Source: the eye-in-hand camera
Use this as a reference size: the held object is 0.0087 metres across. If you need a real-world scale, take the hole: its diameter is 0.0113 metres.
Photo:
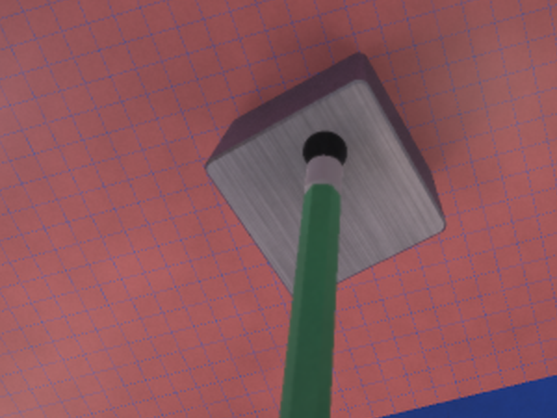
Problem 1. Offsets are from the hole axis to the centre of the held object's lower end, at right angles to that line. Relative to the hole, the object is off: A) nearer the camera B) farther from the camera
B
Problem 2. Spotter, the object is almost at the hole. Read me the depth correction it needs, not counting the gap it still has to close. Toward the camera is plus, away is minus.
+2.2 mm
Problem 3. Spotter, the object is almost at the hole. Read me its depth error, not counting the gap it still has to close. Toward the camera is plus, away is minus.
-2.2 mm
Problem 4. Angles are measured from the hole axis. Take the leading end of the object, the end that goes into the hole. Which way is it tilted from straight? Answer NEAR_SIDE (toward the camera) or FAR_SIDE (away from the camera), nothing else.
NEAR_SIDE
